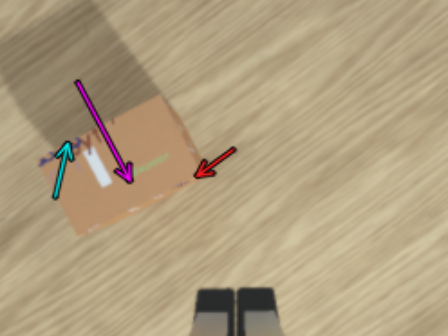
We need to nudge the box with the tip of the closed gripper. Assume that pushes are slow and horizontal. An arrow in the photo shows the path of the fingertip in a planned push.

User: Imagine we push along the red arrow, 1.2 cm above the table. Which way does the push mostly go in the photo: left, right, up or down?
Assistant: left

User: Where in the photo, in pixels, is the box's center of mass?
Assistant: [136, 168]

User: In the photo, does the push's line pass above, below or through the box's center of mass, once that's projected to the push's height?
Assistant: Below it

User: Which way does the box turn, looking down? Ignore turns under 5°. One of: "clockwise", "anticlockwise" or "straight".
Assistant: clockwise
